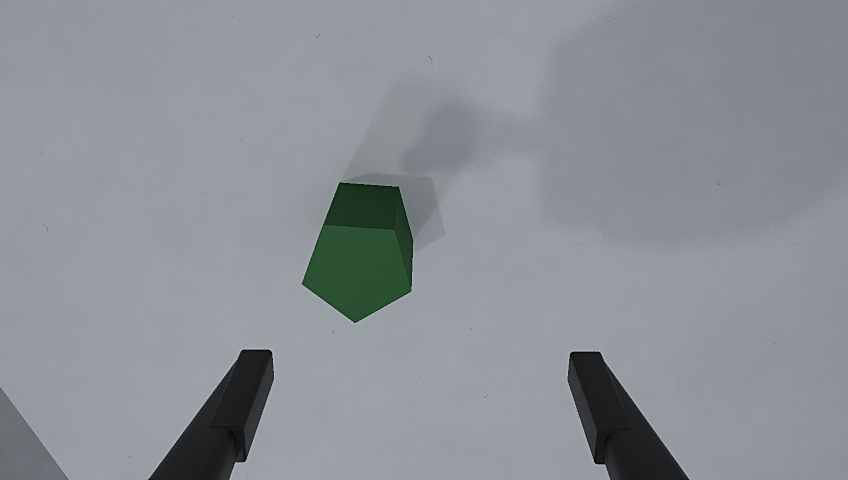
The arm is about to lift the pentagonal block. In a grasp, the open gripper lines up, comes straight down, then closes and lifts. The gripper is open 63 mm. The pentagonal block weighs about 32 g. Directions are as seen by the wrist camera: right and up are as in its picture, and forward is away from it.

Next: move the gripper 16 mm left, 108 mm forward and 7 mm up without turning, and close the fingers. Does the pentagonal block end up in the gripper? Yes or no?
No
